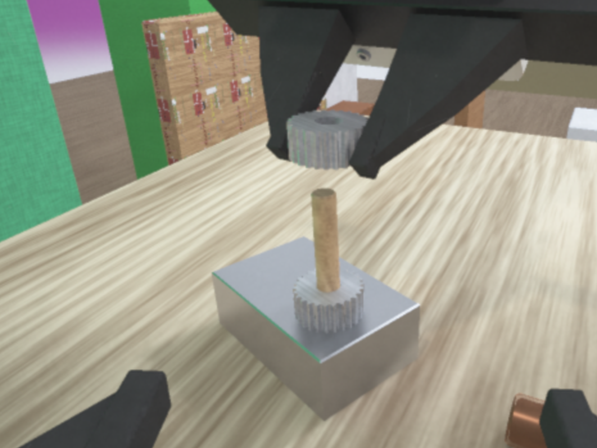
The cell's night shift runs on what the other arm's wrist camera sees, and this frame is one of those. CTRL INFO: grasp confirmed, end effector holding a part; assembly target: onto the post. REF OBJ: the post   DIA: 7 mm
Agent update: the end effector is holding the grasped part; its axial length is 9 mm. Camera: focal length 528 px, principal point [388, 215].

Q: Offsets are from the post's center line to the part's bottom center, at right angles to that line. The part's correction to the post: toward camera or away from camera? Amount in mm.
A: Away from camera, 1.7 mm.
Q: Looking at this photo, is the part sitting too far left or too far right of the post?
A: It's sitting too far right.
